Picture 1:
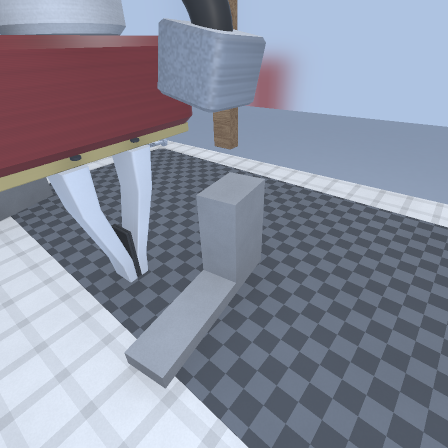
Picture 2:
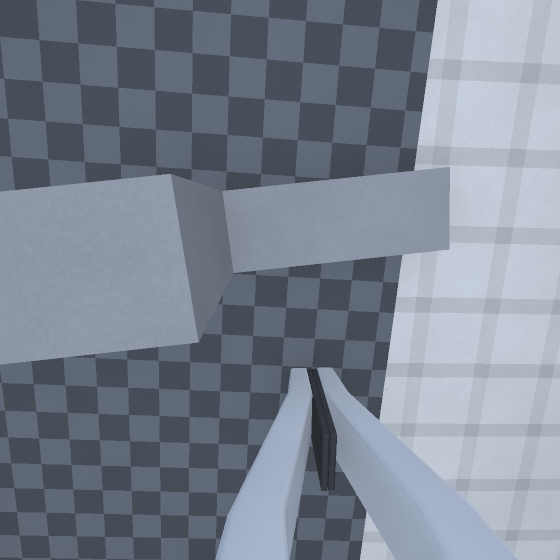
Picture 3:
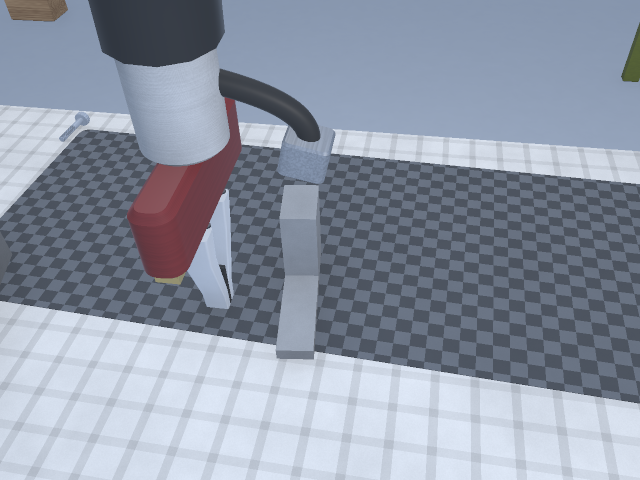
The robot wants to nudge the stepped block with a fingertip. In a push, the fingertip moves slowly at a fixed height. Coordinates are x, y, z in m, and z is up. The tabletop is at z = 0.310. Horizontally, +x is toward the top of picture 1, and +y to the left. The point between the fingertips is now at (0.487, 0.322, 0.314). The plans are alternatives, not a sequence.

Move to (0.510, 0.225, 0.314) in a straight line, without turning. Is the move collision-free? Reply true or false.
false

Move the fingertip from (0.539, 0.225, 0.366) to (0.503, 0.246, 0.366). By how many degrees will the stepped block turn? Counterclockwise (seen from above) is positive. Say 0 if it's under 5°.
0

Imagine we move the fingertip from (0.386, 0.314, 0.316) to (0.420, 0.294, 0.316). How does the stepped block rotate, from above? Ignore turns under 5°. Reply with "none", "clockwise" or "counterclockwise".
none

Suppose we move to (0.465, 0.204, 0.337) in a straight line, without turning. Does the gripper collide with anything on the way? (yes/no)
yes

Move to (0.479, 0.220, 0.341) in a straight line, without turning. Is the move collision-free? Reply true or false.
false
